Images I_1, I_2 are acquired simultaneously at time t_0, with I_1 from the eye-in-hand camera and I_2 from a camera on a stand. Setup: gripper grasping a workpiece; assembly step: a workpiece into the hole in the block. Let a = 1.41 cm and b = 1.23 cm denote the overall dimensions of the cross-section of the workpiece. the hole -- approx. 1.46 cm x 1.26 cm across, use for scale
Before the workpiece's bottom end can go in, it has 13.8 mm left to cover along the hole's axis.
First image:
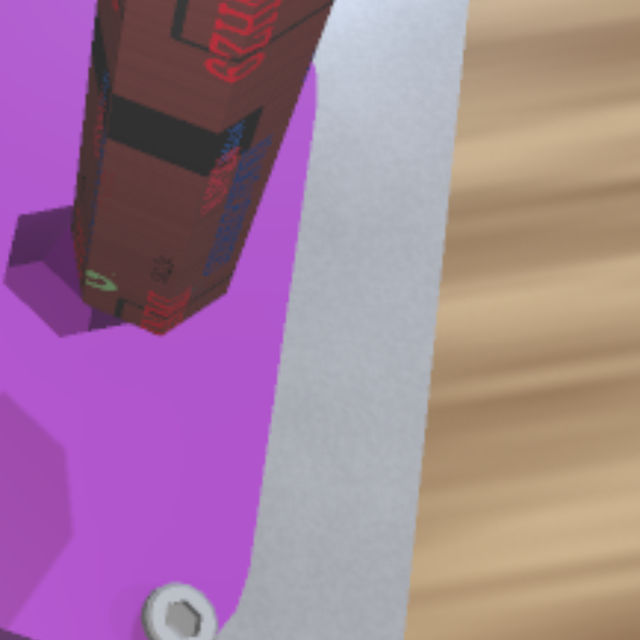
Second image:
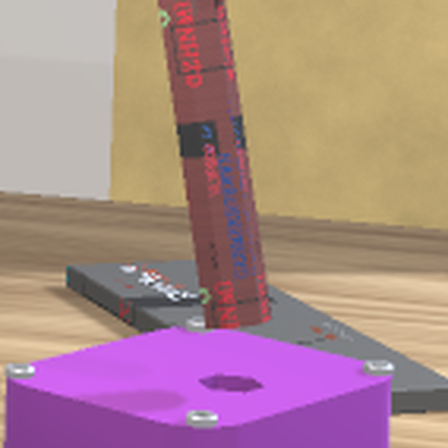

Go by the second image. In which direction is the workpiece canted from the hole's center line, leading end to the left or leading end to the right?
Right

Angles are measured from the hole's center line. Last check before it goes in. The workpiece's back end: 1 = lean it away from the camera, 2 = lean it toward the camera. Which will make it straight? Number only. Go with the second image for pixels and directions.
2

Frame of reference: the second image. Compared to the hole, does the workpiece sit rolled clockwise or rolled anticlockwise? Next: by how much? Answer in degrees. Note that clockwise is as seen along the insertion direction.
19 degrees anticlockwise

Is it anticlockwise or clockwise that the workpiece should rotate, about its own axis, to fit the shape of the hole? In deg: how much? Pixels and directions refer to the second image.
19 degrees clockwise

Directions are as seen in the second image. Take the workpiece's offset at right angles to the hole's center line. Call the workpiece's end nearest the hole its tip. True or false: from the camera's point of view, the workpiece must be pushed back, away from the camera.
True

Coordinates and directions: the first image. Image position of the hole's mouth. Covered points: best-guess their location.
(74, 268)

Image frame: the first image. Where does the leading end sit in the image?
(147, 260)

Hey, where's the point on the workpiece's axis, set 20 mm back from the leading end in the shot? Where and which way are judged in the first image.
(167, 172)

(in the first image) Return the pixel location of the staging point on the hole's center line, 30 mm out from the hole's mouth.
(169, 156)

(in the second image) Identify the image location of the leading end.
(239, 323)

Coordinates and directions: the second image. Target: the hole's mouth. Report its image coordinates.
(230, 383)

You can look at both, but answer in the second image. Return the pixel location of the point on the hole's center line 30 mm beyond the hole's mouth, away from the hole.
(236, 243)

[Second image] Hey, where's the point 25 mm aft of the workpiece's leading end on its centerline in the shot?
(221, 204)

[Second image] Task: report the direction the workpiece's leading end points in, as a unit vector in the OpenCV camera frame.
[0.14, 0.99, -0.06]

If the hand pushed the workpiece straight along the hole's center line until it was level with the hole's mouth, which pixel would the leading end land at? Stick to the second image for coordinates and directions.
(236, 388)

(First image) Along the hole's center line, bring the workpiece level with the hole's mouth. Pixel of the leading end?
(104, 304)

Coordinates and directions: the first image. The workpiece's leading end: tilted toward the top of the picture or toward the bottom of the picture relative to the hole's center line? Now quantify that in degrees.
3 degrees down

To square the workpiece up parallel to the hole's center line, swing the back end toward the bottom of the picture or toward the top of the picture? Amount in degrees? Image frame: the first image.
3 degrees down
